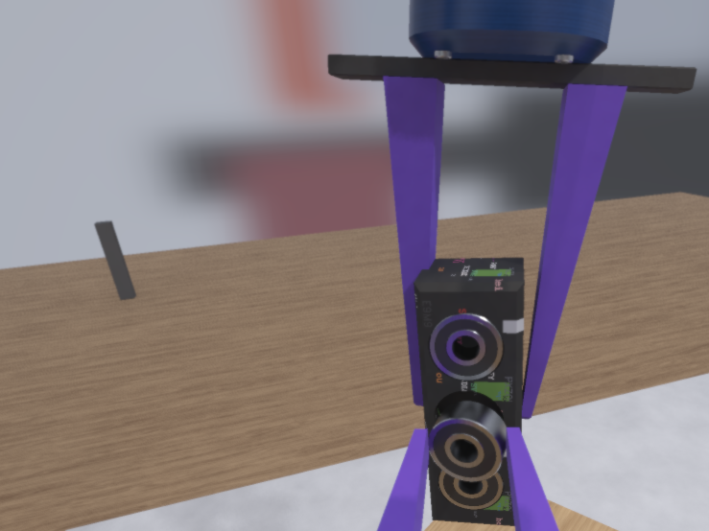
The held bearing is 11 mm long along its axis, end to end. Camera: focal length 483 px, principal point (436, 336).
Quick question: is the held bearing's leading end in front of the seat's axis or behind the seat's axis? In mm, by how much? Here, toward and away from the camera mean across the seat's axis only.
In front, 1 mm
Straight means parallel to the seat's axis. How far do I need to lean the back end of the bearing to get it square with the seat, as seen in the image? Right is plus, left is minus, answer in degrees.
10°
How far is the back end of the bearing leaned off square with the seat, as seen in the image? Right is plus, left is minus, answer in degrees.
-10°
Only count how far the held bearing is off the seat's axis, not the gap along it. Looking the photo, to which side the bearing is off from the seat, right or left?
Right
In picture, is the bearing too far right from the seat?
Yes
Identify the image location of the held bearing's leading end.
(472, 432)
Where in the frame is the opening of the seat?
(468, 421)
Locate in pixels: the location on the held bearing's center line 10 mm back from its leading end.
(464, 449)
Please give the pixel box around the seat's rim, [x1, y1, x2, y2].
[433, 390, 503, 450]
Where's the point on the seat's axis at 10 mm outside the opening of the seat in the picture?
(465, 437)
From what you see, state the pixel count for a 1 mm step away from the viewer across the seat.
2.3
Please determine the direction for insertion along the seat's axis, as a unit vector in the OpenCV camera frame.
[0.15, -0.41, 0.90]
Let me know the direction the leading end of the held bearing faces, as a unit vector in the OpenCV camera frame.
[0.31, -0.40, 0.86]
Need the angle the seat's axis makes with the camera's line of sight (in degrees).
35°
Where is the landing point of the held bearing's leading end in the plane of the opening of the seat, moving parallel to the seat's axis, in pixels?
(474, 419)
